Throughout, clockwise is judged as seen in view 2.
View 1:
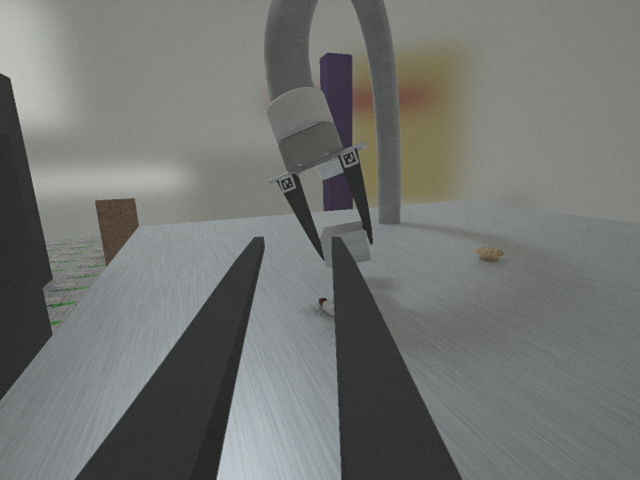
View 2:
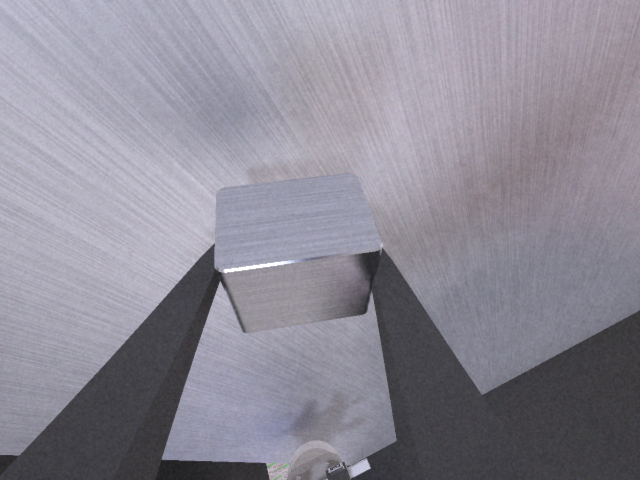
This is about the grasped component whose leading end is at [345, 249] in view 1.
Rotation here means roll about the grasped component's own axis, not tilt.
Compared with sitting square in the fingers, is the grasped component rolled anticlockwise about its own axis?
yes
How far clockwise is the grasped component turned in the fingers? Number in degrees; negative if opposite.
-10
